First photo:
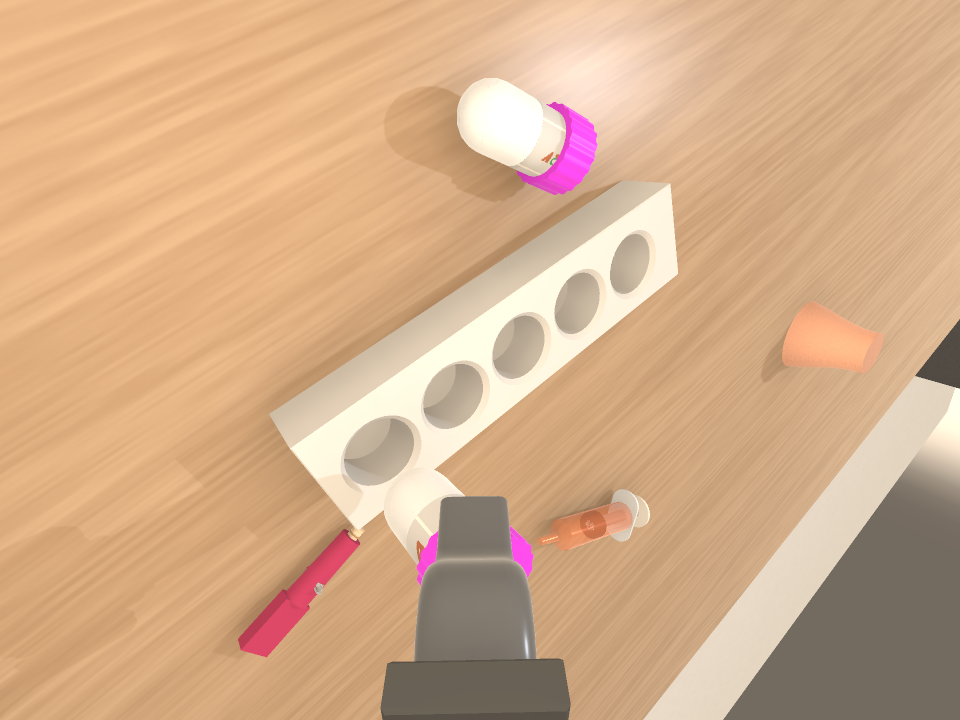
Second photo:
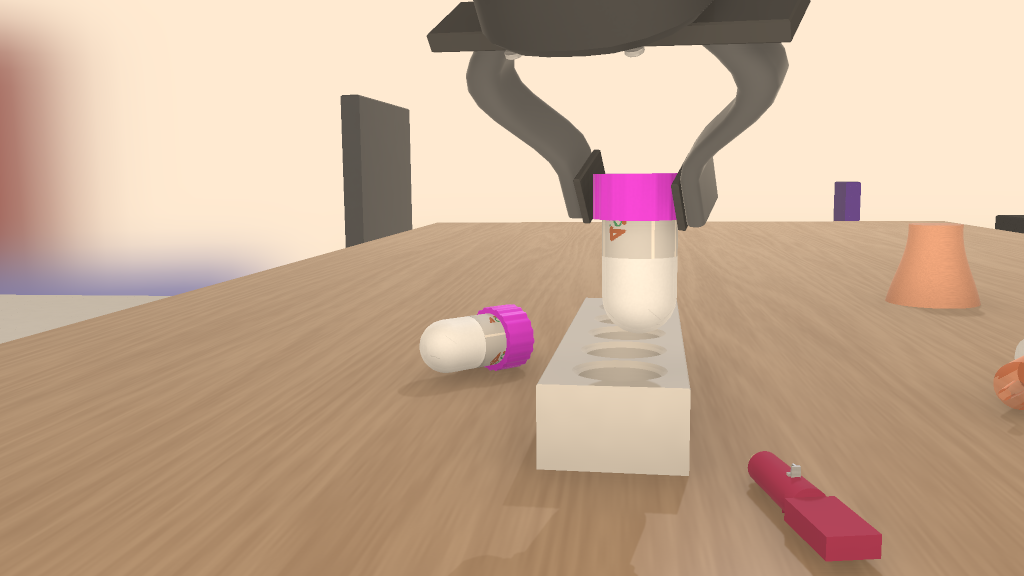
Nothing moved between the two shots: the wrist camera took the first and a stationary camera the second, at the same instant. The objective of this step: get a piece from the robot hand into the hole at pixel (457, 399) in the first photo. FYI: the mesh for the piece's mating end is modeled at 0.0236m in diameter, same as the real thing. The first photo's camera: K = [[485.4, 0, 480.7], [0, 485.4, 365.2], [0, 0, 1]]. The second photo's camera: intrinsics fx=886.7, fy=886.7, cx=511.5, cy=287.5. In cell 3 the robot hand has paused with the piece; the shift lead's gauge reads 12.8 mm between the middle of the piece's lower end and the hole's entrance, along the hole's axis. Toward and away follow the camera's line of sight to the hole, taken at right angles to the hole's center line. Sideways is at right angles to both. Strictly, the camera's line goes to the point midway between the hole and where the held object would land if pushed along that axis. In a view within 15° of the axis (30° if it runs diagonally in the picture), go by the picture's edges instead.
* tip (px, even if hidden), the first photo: (404, 485)
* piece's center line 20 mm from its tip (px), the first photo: (433, 519)
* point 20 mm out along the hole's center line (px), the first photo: (487, 421)
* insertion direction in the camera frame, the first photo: [-0.57, -0.34, 0.75]
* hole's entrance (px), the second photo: (623, 349)
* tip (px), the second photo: (638, 332)
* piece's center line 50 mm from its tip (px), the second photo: (640, 174)
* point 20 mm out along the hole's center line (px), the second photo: (623, 294)
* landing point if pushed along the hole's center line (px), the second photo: (638, 371)
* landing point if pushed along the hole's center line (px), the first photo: (388, 467)
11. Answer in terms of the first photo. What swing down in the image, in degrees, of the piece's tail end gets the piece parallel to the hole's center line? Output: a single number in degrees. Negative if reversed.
0
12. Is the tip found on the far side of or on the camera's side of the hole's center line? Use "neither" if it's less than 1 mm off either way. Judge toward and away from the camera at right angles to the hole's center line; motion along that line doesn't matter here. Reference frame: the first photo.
camera's side
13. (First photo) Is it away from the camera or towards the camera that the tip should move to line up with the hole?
away
